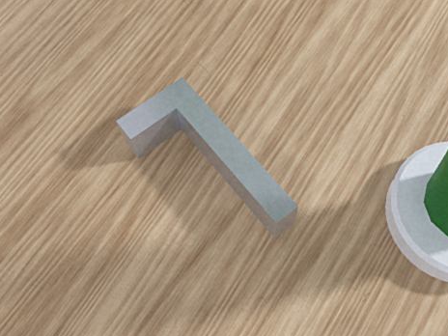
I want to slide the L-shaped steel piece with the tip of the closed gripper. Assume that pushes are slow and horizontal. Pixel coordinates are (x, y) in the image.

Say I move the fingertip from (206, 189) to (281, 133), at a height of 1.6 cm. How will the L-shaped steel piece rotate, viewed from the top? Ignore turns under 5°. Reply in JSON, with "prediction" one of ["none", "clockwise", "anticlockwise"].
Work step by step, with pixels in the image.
In the image, it goes mostly right.
The center of mass is at (208, 148).
The push's line passes below the center of mass.
Pushing right, below the center of mass, turns it counterclockwise.
Answer: {"prediction": "anticlockwise"}
